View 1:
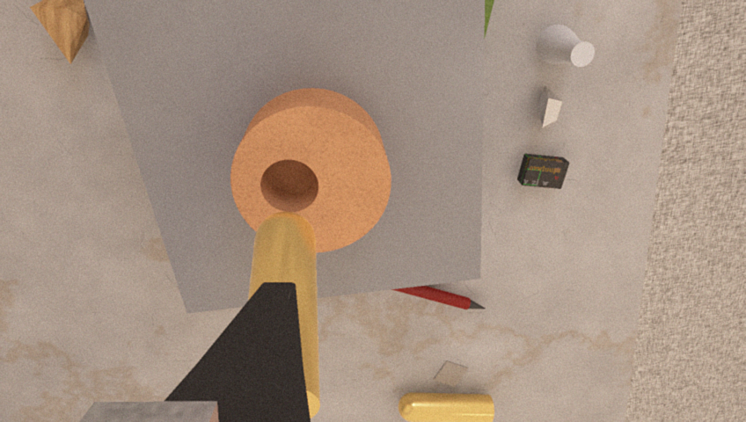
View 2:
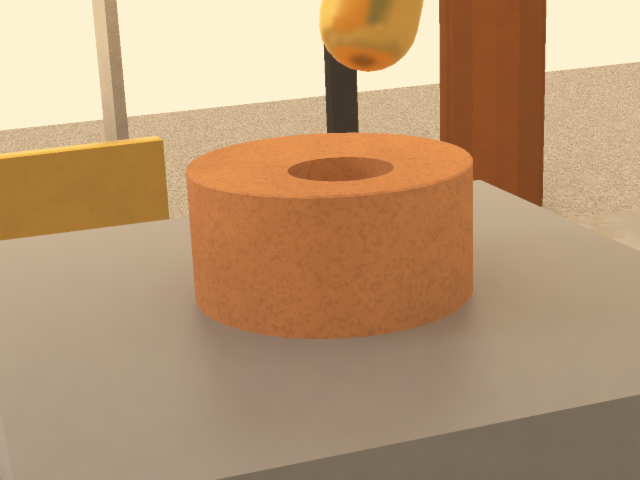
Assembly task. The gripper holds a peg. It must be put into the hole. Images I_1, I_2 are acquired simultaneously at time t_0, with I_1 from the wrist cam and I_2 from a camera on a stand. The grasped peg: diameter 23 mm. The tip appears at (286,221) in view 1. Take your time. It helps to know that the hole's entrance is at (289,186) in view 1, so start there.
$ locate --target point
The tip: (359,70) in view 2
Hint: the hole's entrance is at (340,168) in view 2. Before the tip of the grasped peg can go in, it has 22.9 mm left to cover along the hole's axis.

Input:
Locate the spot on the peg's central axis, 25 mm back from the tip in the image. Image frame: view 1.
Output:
(284,267)
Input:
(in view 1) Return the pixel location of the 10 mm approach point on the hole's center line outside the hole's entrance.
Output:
(288,196)
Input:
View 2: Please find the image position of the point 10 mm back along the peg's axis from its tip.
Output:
(367,26)
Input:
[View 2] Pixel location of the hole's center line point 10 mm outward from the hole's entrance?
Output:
(339,126)
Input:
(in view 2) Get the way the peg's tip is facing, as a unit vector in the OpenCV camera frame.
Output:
[-0.18, 0.96, 0.20]
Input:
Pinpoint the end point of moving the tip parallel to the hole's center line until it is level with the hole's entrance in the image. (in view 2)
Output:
(361,166)
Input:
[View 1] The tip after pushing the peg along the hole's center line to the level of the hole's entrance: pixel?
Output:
(290,197)
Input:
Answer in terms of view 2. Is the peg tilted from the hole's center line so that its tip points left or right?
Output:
Left
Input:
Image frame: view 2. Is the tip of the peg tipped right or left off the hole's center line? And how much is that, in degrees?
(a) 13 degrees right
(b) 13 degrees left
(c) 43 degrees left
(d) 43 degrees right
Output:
b
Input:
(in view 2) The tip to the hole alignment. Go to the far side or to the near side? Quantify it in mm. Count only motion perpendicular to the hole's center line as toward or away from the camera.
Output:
Near side, 1 mm
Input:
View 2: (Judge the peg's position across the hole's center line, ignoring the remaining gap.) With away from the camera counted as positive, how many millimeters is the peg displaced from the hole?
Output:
1 mm
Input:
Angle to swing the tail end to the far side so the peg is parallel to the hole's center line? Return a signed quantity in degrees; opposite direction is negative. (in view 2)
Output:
-6
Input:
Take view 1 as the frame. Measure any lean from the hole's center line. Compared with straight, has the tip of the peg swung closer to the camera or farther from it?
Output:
closer
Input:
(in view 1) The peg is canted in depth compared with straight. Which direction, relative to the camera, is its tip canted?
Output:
Toward the camera
